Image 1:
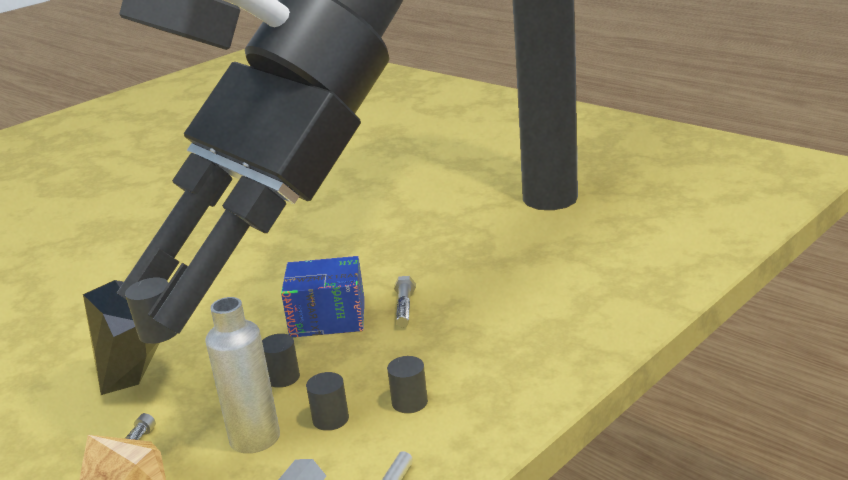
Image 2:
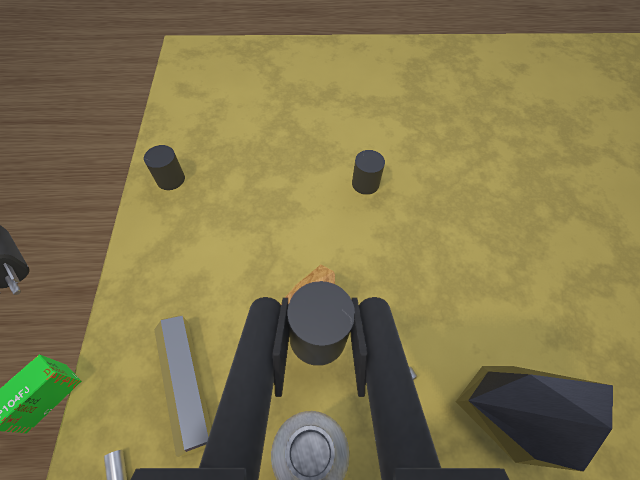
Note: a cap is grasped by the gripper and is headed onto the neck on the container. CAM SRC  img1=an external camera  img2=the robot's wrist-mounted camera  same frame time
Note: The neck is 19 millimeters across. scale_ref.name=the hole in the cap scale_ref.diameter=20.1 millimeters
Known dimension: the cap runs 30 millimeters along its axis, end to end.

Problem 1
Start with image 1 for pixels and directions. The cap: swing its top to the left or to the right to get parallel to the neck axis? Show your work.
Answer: Lower end at (160, 332)
20 mm back along its center line: (151, 302)
If it were straight, that would be at (152, 302)
The difference has a component of 1.3 px to the left
At about 1.83 px/mm, that's 1.3 / 1.83 = 0.7 mm
Its top leans asin(0.7 / 20) = 2° that way, so its lower end points to the right
So: right

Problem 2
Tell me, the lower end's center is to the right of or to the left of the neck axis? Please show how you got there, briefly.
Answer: Lower end at (160, 332), neck at (225, 304)
Gap along the axis ≈ 1.5 mm
Pushed straight on, it lands at (160, 334)
Its miss has a component of 70.3 px to the left
Scale that way ≈ 1.74 px/mm
Offset = 70.3 / 1.74 = 40.4 mm
So: left

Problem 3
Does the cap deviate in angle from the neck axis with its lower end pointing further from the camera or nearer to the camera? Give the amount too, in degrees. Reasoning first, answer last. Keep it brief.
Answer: Lower end at (160, 332)
20 mm back along its center line: (151, 302)
If it were straight, that would be at (152, 302)
The difference has a component of 0.2 px further from the camera
At about 0.83 px/mm, that's 0.2 / 0.83 = 0.2 mm
Its top leans asin(0.2 / 20) = 1° that way, so its lower end points nearer to the camera
So: nearer, 1°

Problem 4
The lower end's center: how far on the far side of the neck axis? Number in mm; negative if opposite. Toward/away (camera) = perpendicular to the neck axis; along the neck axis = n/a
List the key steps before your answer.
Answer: Lower end at (160, 332), neck at (225, 304)
Gap along the axis ≈ 1.5 mm
Pushed straight on, it lands at (160, 334)
Its miss has a component of 13.4 px nearer to the camera
Scale that way ≈ 0.84 px/mm
Offset = 13.4 / 0.84 = 16.0 mm
So: -16.0
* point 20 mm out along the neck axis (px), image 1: (219, 276)
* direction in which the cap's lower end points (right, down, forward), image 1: [0.13, 0.88, 0.47]
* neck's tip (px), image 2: (310, 452)
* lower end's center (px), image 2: (317, 336)
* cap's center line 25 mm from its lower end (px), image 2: (320, 316)
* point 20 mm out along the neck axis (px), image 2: (310, 451)
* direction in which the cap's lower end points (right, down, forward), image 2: [-0.05, 0.52, 0.85]
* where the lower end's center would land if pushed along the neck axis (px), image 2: (317, 337)

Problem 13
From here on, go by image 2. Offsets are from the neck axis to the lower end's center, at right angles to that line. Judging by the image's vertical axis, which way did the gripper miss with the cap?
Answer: Up

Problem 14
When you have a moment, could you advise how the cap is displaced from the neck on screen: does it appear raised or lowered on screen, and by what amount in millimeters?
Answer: Raised, 43.3 mm
